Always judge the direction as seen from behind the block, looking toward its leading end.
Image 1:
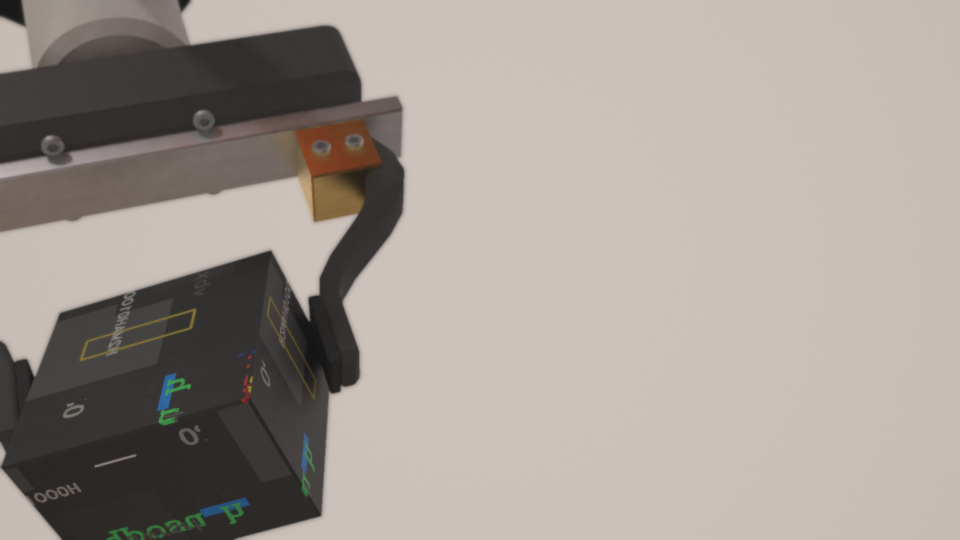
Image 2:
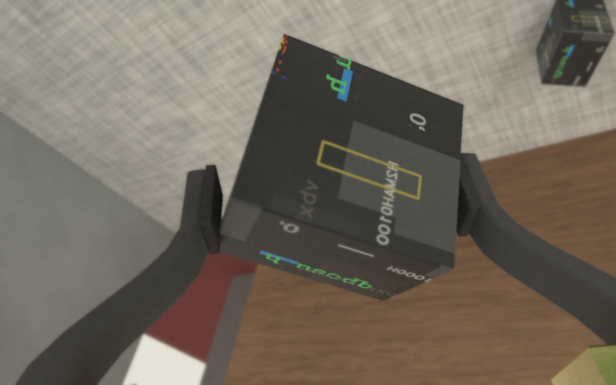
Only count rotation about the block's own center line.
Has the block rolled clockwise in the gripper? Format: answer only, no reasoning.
yes
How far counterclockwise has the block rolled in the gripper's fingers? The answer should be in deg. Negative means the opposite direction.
-17
